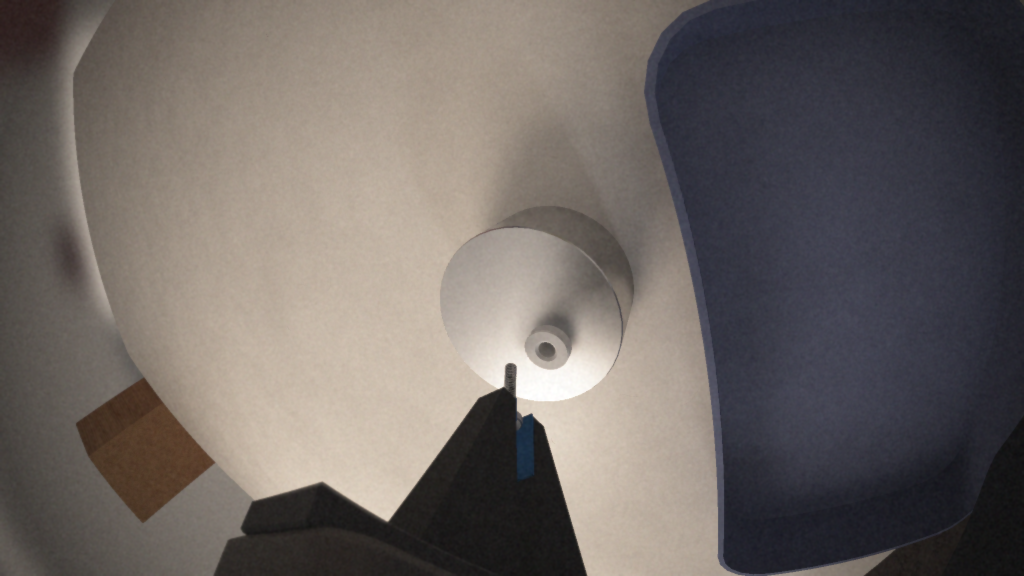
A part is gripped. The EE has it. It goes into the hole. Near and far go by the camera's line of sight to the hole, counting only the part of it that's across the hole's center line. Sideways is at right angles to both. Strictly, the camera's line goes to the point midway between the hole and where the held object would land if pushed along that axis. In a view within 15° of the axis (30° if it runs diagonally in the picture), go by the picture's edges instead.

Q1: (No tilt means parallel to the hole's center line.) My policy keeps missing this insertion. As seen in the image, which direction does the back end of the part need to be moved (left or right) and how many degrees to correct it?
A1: Left, 22 degrees
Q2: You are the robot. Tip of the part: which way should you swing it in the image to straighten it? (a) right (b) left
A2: a
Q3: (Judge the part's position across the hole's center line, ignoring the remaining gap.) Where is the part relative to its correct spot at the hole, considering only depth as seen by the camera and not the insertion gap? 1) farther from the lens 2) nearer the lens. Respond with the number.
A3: 1
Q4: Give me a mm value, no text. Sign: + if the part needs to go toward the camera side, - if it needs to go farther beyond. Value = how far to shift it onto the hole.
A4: 11.3
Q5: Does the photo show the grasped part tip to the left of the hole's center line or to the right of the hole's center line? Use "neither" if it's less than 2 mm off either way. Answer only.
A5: Left
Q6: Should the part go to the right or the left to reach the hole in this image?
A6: The right
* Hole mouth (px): (546, 351)
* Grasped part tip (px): (510, 366)
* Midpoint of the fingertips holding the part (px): (512, 410)
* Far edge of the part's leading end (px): (508, 370)
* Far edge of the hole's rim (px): (542, 357)
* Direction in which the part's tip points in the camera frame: [0.02, -0.51, 0.86]
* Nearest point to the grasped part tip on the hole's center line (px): (543, 355)
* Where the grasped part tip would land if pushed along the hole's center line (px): (513, 363)
